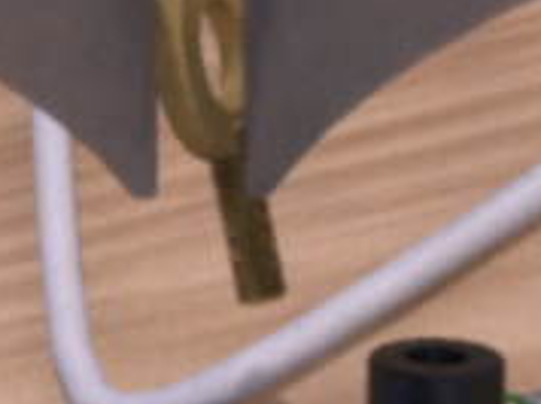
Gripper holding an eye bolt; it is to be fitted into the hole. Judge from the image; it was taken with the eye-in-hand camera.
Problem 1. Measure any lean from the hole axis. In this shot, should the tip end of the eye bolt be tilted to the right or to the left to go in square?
It should be tilted to the left.
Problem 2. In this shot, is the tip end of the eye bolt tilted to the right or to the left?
It's tilted to the right.
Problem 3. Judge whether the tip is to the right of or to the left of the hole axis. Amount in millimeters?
left, 16 mm
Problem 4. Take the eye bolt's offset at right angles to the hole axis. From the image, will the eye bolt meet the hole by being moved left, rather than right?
No
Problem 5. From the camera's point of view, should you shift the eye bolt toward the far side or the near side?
The near side
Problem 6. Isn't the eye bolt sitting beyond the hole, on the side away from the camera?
Yes
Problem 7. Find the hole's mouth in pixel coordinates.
(436, 355)
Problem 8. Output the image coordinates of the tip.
(262, 297)
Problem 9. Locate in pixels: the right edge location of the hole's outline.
(468, 355)
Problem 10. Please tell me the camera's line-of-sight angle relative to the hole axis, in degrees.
73°
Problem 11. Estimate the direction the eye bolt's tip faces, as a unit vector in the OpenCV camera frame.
[0.21, 0.95, 0.22]
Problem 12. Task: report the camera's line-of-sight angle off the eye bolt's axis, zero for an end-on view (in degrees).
75°
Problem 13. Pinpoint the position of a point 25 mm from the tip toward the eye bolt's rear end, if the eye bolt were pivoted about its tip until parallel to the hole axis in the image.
(260, 31)
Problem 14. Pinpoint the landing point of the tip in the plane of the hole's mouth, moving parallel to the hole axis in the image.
(263, 349)
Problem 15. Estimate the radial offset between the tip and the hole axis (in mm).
16 mm
